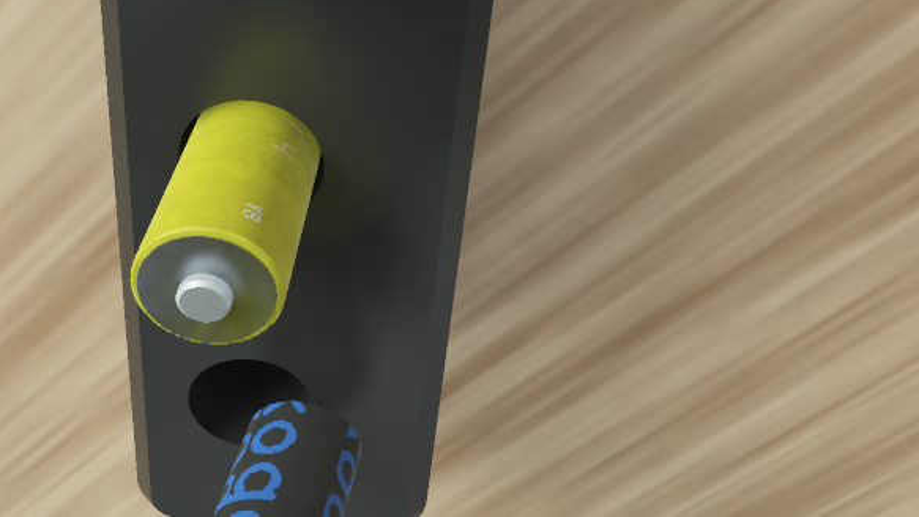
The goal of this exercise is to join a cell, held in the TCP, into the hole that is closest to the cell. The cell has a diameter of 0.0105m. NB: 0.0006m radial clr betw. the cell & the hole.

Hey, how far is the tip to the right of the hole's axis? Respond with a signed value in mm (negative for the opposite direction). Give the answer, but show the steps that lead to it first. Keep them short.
Tip at (306, 437), hole at (250, 404)
Gap along the axis ≈ 3.6 mm
Pushed straight in, it lands at (311, 407)
Its miss has a component of 60.5 px to the right
Scale that way ≈ 10.66 px/mm
Offset = 60.5 / 10.66 = 5.7 mm
Final answer: 5.7
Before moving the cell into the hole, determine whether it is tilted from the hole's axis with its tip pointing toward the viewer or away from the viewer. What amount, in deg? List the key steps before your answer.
If it were straight, the cell would be seen about 49° from end-on
It's seen about 54° from end-on
Its rear end leans 54 - 49 = 5° away from the viewer, so its tip points toward the viewer
Final answer: toward, 5°
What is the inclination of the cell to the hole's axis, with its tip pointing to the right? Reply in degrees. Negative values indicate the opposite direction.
7
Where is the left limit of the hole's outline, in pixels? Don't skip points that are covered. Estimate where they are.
(188, 393)
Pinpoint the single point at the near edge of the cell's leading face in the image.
(314, 402)
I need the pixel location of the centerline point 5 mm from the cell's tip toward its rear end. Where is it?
(290, 483)
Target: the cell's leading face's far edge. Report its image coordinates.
(298, 470)
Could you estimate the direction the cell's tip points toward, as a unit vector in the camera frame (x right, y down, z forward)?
[0.13, -0.54, 0.83]
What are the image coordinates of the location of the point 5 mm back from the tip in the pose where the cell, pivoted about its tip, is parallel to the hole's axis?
(297, 482)
